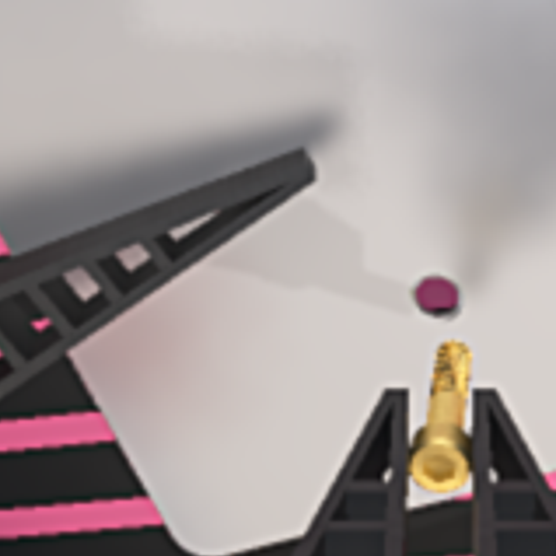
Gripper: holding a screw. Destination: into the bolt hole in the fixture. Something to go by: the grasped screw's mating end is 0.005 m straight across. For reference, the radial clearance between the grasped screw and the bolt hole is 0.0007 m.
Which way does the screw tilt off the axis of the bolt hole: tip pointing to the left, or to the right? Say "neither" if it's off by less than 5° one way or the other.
neither
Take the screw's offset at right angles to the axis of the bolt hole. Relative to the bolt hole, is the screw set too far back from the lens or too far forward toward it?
Too far back from the lens, 1.6 mm.
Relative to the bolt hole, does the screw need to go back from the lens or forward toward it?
Forward toward the lens, 1.6 mm.
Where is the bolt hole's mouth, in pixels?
x=435, y=299
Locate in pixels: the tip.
x=453, y=355
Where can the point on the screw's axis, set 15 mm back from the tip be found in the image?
x=446, y=412
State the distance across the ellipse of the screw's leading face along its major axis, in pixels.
35
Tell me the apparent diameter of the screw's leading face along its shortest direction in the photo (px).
31
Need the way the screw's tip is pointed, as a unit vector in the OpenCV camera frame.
[0.07, -0.53, 0.84]
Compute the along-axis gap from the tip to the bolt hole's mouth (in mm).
11.2
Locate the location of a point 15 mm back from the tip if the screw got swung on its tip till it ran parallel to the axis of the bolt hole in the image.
x=441, y=412
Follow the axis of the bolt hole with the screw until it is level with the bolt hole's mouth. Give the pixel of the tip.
x=462, y=316
